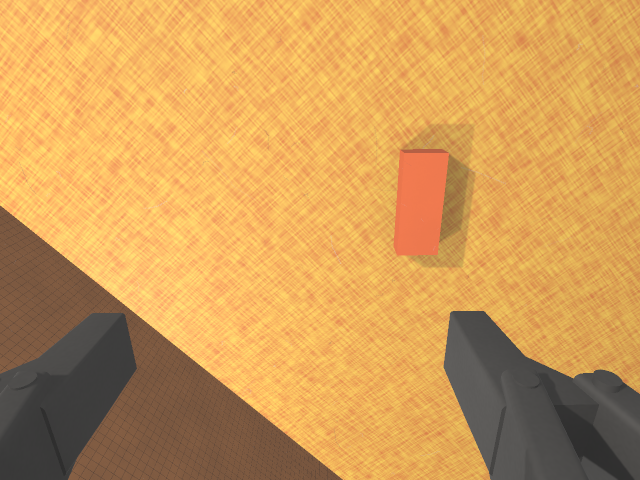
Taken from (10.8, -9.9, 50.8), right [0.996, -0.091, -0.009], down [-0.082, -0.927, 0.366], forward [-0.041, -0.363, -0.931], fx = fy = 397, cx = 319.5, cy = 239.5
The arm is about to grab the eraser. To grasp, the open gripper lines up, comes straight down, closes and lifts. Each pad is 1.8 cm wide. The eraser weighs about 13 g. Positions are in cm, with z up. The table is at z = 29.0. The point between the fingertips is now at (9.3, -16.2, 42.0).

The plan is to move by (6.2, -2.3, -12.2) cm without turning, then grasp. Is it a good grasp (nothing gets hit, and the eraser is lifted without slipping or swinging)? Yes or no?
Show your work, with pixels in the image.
Open fingertips: (344, 238) and (493, 237)
Their height above the table: 0.8 cm
Way in: clear.
The fingers overlap it by 0.5 cm from their tips.
Width at the pads: 2.2 cm
Once gripped, the pads press on it head-on.
Weight: about 13 g
Center of mass: (419, 203), 2.1 cm horizontally from the middle of where it's gripped
The pads can hold that.
Answer: Yes

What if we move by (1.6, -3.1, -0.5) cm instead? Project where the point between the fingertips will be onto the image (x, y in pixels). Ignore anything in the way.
(354, 412)

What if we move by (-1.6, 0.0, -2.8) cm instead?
(248, 293)

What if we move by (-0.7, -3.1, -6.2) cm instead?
(291, 316)

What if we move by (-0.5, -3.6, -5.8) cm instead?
(298, 331)

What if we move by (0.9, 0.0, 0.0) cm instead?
(321, 339)

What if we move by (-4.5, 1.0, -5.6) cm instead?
(183, 243)
